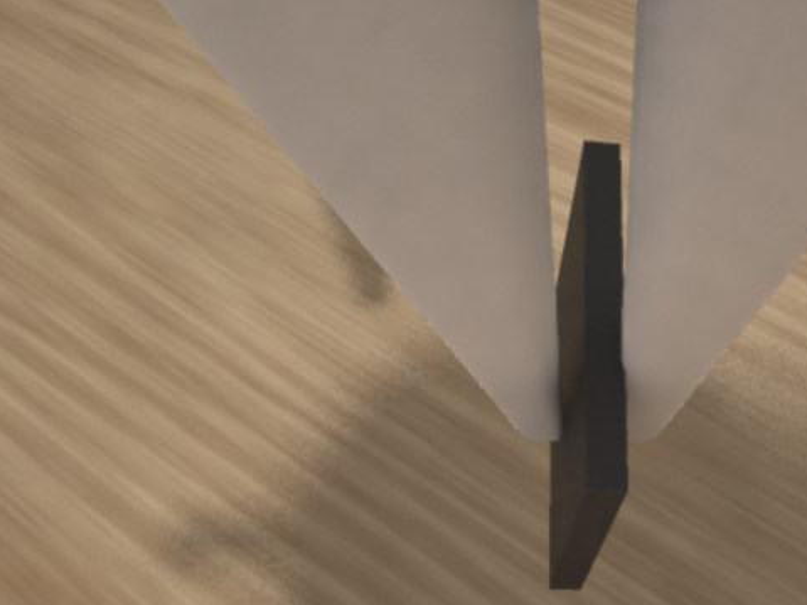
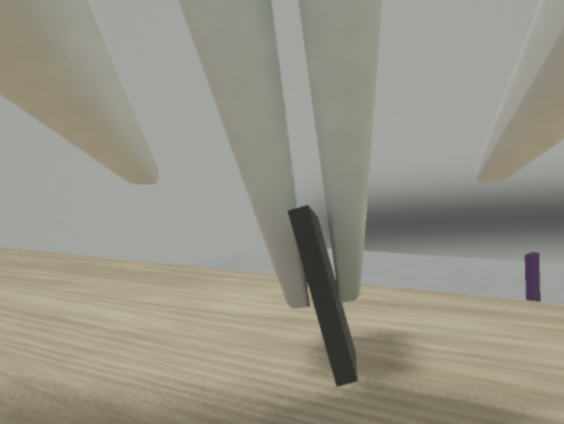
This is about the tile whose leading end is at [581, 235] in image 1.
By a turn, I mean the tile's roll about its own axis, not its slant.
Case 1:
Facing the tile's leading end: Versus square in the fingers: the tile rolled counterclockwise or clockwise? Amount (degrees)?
counterclockwise, 8°
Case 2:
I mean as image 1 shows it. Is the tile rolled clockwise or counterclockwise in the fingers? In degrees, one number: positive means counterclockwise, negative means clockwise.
-8
